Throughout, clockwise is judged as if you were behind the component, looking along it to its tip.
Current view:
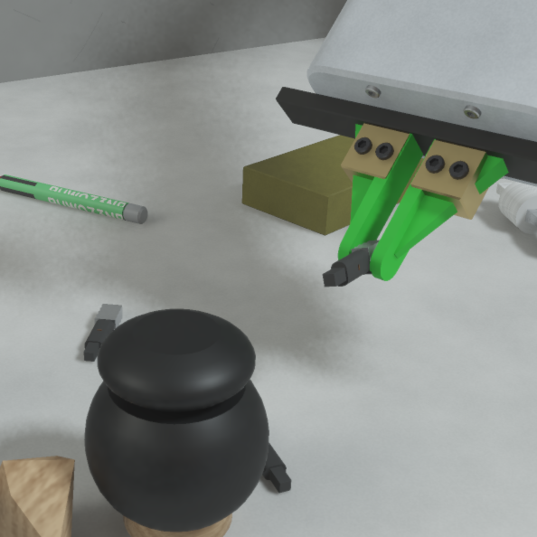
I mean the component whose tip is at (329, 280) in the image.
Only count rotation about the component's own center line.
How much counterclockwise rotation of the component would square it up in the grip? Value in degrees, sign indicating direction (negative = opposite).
19
